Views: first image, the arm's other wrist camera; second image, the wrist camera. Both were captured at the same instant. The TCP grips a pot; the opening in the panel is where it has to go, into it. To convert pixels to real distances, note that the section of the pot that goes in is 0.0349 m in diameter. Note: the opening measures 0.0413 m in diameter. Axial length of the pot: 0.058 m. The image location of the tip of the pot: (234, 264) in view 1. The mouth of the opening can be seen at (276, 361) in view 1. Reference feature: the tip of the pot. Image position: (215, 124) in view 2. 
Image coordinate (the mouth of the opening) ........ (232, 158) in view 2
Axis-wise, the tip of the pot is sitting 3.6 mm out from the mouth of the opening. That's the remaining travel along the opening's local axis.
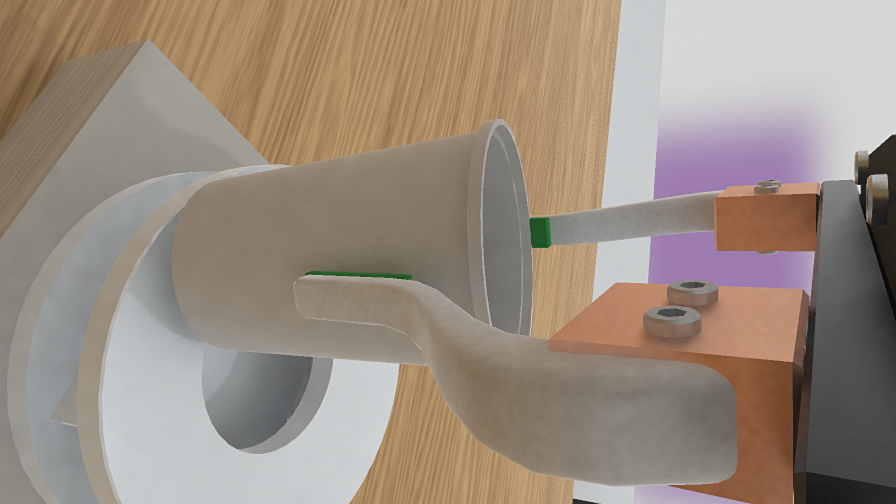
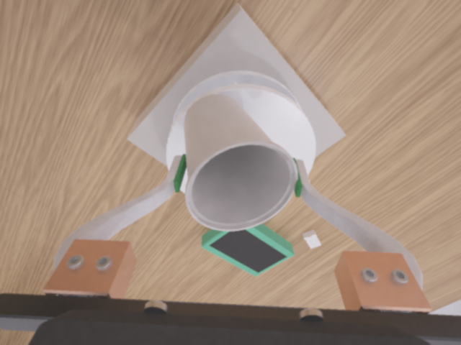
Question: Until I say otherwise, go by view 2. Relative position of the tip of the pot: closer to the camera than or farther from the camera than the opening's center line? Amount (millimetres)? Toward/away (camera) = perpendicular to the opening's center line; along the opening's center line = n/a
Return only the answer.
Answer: Closer, 25.9 mm
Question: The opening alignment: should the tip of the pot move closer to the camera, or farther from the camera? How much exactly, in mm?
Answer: Farther, 25.9 mm
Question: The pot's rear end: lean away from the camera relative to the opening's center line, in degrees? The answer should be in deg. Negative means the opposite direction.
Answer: 0
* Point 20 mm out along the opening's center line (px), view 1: (345, 369)
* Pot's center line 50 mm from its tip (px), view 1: (469, 251)
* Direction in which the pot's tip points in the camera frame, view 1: [-0.95, 0.05, 0.29]
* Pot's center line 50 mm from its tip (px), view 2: (238, 179)
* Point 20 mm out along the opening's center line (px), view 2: (234, 178)
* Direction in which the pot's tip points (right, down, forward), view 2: [-0.24, -0.59, 0.77]
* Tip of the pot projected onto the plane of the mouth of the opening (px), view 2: (215, 121)
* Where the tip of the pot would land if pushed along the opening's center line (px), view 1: (222, 264)
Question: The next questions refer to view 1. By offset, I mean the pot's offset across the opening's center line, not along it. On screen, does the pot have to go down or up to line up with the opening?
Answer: Down
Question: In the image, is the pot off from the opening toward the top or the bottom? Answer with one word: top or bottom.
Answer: top
